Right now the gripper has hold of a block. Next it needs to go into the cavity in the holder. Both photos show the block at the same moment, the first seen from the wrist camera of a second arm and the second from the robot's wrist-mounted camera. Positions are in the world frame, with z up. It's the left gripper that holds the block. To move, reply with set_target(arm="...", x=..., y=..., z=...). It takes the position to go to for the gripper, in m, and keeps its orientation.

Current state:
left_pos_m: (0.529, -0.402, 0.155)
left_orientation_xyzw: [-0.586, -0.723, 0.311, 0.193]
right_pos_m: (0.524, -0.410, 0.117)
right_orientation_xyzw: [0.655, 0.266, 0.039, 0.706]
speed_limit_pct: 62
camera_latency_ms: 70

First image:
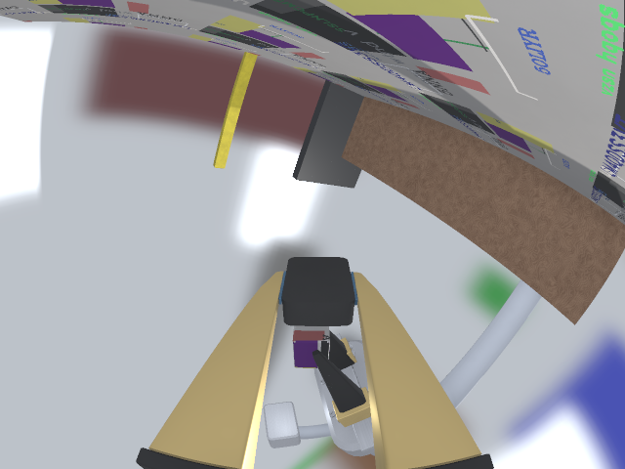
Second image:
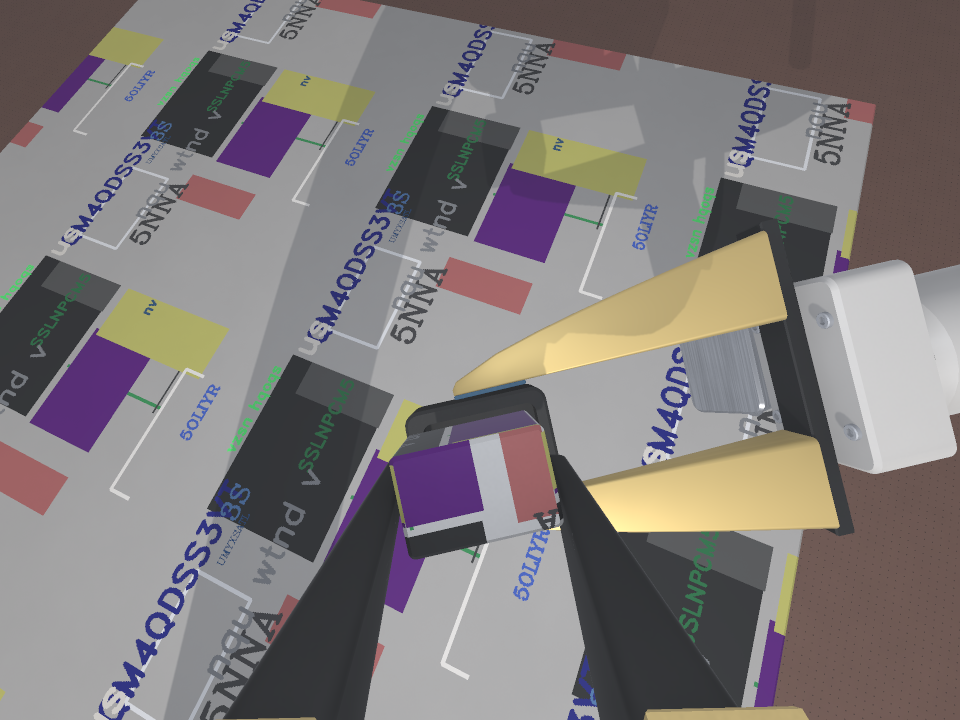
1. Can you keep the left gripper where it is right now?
set_target(arm="left", x=0.529, y=-0.402, z=0.155)
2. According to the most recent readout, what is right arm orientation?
[0.655, 0.266, 0.039, 0.706]
